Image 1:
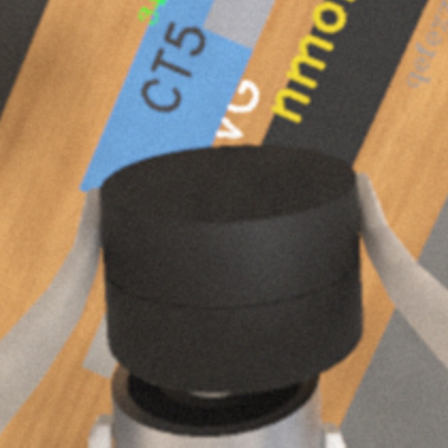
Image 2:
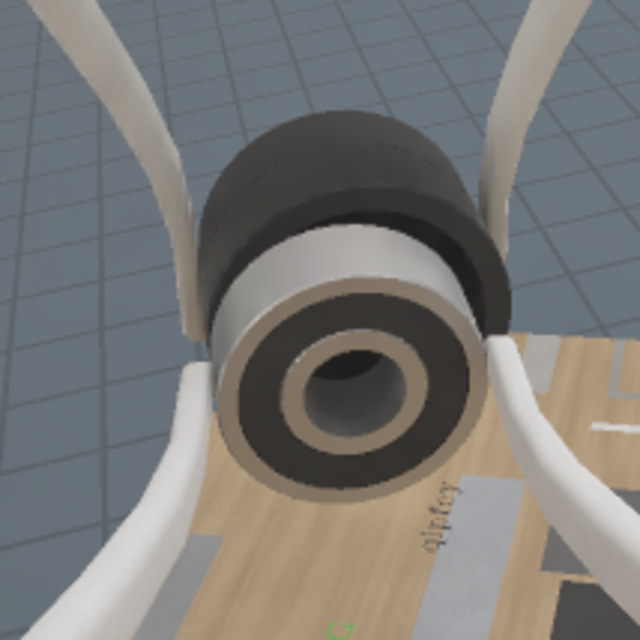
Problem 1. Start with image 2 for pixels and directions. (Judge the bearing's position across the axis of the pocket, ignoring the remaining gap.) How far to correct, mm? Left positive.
-3.1 mm
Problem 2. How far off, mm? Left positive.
3.1 mm
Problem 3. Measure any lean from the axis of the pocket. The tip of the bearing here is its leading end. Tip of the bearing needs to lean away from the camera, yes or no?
Yes
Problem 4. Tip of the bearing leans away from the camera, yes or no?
No
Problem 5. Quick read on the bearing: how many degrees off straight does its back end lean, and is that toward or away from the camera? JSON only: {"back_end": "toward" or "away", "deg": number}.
{"back_end": "away", "deg": 2}
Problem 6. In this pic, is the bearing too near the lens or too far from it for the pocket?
Too near
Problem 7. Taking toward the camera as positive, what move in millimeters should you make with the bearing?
-2.9 mm
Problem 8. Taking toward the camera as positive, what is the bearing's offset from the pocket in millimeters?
2.9 mm
